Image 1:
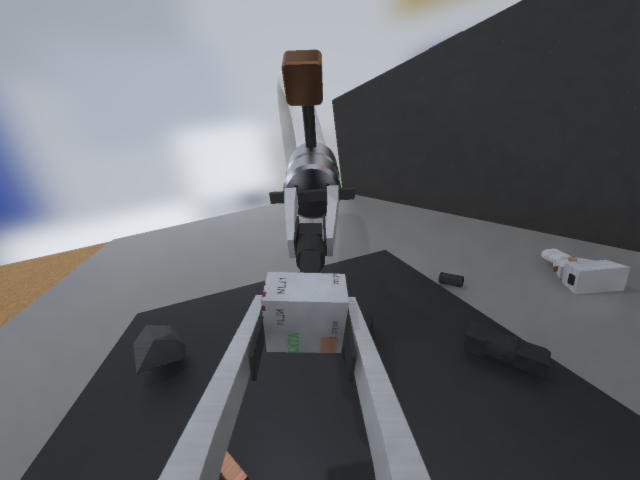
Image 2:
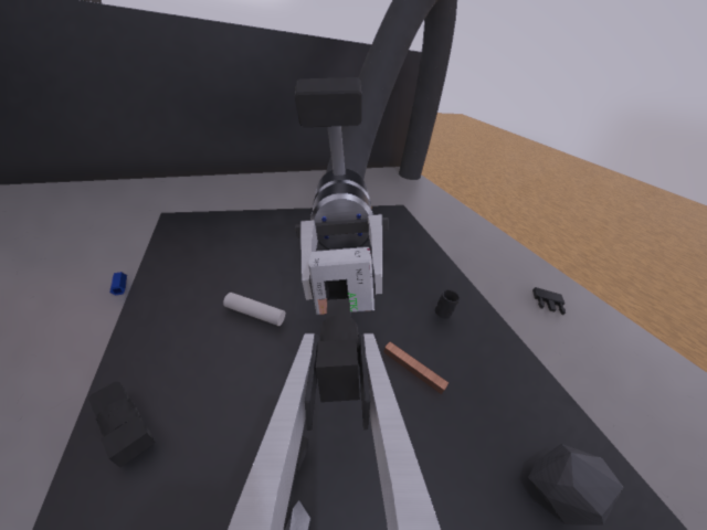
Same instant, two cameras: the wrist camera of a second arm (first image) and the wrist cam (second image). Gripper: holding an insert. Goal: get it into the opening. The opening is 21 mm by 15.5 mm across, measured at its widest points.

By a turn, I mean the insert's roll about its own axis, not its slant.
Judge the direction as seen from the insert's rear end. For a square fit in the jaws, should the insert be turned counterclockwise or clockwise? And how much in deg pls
clockwise, 4°
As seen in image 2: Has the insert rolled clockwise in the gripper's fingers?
no
